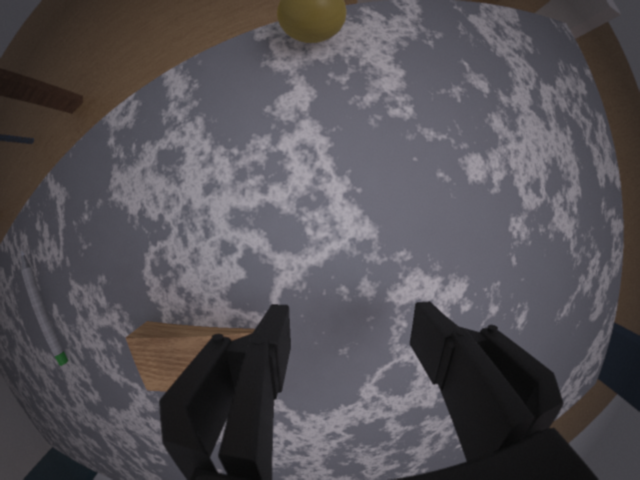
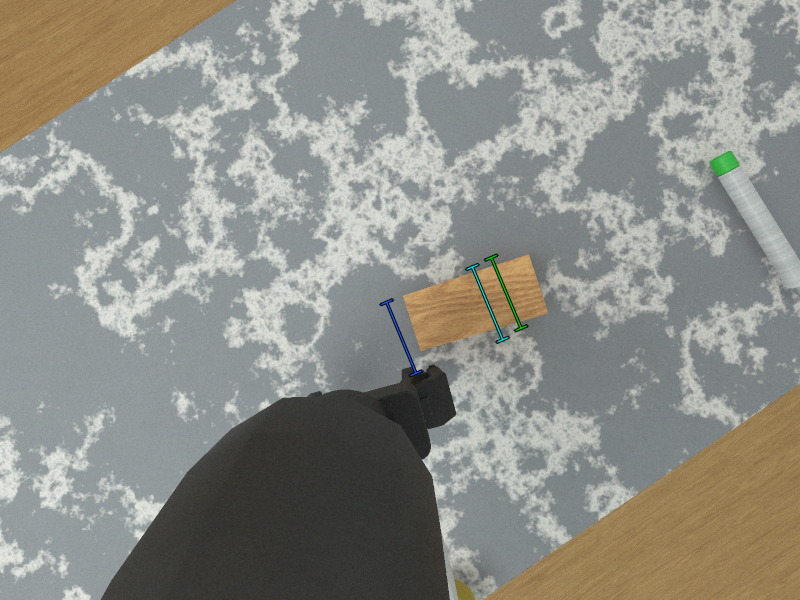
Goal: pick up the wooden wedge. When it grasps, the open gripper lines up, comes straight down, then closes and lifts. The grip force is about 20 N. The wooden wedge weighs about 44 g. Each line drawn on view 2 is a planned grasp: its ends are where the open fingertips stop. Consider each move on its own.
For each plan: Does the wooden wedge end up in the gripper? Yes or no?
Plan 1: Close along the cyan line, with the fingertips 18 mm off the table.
Yes
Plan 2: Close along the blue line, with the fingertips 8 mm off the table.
No
